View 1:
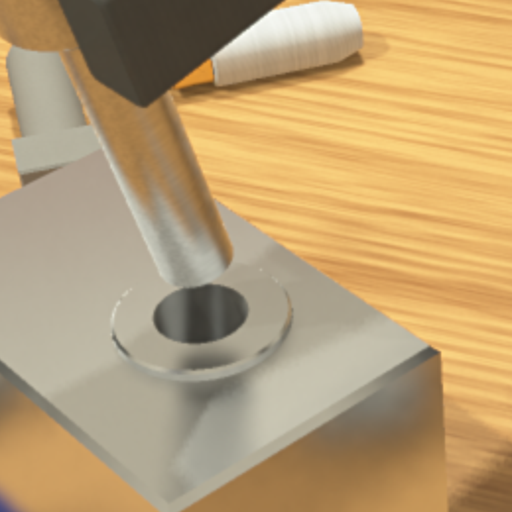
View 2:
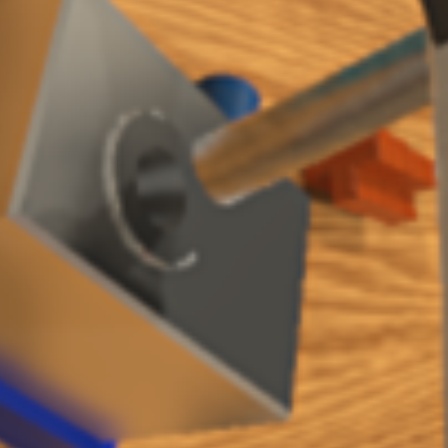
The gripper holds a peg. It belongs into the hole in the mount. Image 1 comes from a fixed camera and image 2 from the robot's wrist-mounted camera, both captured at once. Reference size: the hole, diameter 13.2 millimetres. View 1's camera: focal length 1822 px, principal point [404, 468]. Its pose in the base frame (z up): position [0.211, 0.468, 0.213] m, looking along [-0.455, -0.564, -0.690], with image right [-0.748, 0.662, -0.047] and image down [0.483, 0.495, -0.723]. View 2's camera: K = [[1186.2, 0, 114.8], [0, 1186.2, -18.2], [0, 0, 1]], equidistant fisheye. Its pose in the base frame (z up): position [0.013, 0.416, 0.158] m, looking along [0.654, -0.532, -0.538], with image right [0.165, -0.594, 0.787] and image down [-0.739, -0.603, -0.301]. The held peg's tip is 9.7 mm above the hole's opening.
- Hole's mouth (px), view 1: [200, 313]
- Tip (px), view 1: [196, 258]
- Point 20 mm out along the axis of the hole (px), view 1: [181, 193]
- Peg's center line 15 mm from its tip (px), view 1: [161, 178]
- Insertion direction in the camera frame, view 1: [0.05, 0.72, 0.69]
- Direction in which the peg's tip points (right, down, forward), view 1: [0.21, 0.59, 0.78]
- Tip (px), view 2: [212, 172]
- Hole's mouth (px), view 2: [162, 188]
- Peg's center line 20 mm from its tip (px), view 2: [329, 115]
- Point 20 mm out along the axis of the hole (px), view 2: [274, 158]
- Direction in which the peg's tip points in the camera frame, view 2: [-0.80, 0.46, 0.38]
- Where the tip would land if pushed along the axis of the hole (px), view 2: [159, 186]
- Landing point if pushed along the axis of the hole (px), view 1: [205, 315]
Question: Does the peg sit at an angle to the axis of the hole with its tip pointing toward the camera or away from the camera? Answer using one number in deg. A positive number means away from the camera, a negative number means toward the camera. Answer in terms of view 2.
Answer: -8
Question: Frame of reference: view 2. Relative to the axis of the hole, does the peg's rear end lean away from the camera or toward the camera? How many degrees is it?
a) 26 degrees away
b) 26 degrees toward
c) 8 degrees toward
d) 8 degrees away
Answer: d
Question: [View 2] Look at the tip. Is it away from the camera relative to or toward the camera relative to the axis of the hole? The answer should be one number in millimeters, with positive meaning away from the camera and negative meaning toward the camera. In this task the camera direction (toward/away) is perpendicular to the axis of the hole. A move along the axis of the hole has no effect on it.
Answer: -0.7
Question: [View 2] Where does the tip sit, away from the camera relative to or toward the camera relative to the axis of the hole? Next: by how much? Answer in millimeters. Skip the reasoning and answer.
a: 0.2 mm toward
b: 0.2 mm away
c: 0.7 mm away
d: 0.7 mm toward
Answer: d
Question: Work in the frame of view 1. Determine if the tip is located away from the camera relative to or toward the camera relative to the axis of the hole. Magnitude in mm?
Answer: Toward, 0.6 mm
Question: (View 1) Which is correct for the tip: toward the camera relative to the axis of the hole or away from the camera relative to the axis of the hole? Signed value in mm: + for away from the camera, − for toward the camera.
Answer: -0.6
